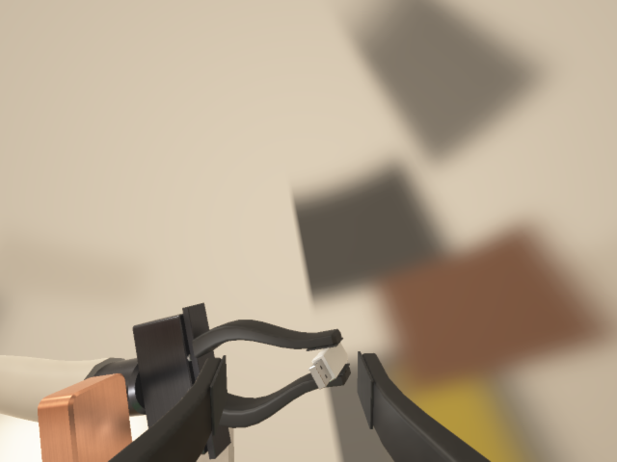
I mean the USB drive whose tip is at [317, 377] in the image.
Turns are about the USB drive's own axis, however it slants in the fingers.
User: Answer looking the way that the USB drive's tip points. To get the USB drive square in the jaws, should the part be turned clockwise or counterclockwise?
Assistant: Counterclockwise
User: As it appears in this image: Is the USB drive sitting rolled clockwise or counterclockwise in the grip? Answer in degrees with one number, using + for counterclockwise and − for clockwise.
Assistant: +17.8
